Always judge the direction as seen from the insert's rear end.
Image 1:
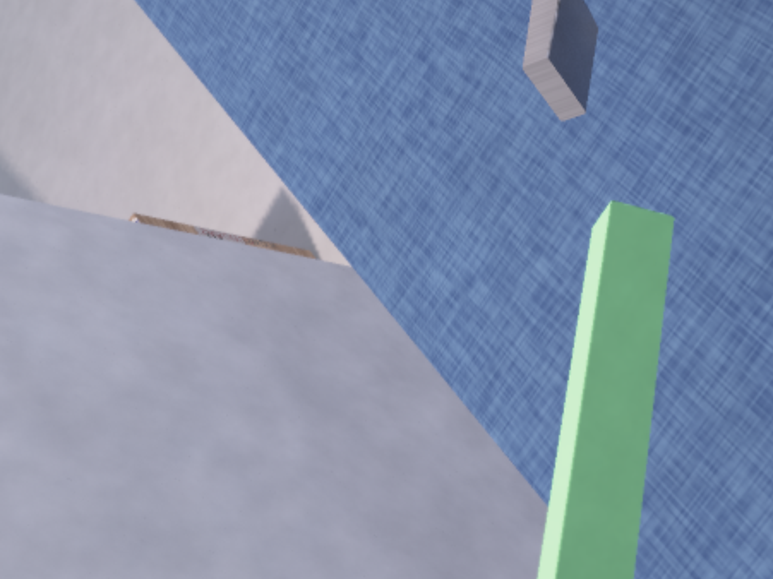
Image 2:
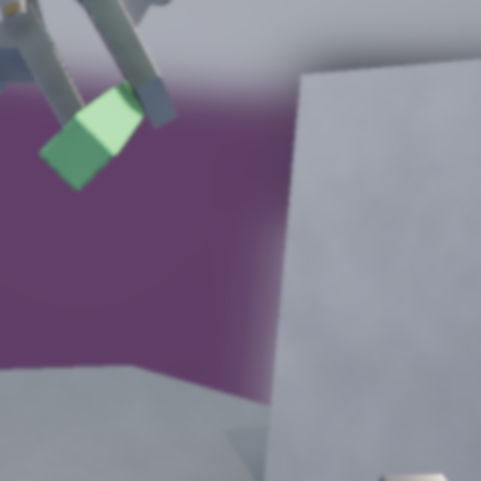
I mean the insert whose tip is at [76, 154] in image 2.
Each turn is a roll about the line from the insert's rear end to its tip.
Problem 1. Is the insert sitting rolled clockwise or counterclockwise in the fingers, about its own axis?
clockwise
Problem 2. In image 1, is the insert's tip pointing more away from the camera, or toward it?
away
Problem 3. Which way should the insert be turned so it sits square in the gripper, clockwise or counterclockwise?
counterclockwise
